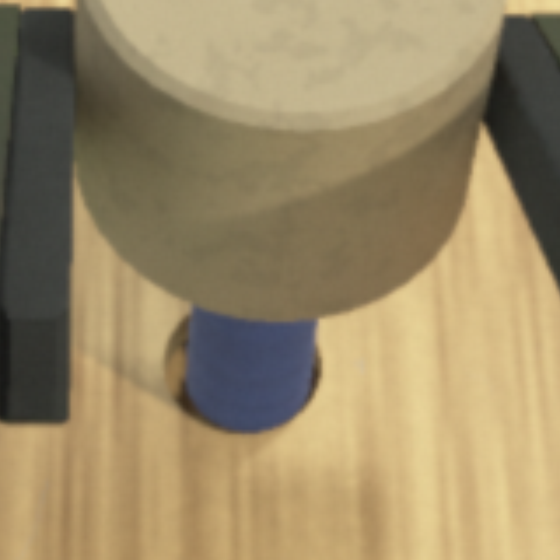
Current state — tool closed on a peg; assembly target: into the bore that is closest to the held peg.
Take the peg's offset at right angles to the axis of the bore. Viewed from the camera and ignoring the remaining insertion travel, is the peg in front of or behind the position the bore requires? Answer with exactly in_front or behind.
in_front
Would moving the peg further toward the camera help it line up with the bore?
No
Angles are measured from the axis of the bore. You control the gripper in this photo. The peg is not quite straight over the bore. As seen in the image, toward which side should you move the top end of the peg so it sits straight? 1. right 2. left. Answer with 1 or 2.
2
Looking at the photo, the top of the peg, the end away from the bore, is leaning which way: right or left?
right
